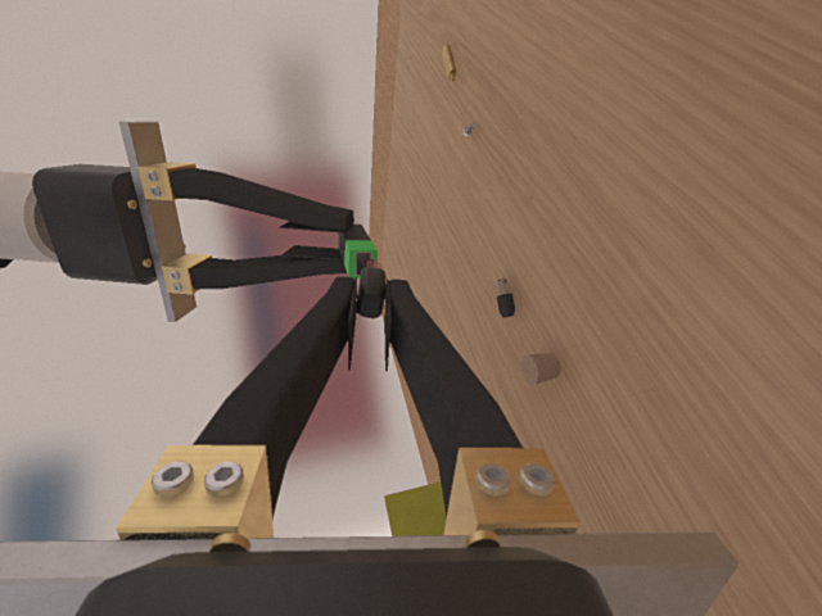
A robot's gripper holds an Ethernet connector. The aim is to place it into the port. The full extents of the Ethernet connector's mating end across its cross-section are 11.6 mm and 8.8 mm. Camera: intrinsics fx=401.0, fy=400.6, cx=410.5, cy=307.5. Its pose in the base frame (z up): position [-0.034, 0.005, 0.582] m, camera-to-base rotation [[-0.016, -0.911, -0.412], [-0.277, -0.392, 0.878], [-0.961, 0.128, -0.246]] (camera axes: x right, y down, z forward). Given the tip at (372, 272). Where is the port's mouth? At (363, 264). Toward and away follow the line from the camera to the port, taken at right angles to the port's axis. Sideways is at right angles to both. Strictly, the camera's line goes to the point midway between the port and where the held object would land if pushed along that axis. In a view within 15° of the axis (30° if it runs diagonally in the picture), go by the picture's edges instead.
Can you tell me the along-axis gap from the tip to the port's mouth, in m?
0.0071 m
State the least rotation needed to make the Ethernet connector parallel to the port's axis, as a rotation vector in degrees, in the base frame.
[11, -1, -2]
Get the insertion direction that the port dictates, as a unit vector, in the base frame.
[0.05, 1.00, -0.02]
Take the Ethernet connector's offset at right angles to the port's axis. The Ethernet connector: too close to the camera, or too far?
Too far
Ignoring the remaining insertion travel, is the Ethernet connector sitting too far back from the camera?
Yes.
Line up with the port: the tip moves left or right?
left
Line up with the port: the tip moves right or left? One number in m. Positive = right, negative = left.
-0.0023
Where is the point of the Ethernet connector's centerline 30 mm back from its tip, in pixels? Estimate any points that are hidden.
(371, 297)
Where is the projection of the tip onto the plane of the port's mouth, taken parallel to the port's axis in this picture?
(369, 267)
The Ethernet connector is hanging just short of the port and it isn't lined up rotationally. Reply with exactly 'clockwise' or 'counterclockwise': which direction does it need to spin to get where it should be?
counterclockwise
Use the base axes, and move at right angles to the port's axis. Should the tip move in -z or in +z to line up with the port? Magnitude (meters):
+z, 0.0032 m
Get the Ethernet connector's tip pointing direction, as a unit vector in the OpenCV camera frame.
[-0.07, -0.43, 0.90]
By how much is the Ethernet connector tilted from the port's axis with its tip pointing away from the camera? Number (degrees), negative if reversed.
5
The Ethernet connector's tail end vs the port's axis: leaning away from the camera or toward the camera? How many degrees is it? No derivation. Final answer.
toward, 5°
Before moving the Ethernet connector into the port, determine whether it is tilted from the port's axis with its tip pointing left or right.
right
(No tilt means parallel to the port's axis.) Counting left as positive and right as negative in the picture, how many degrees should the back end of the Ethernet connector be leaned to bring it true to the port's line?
-10°
